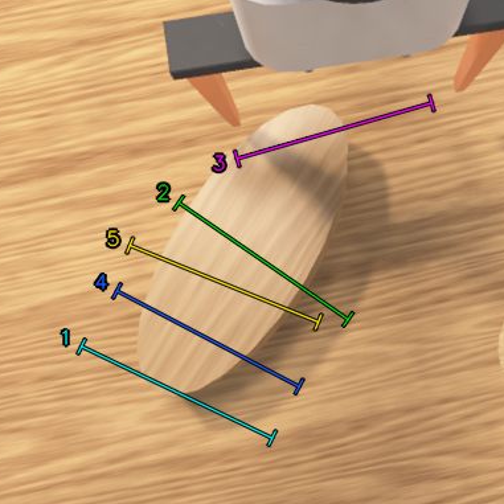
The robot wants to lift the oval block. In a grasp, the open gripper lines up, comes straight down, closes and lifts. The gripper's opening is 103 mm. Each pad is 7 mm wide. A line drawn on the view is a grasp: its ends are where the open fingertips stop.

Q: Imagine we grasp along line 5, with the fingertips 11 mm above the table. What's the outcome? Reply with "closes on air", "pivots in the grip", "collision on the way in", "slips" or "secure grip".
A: secure grip
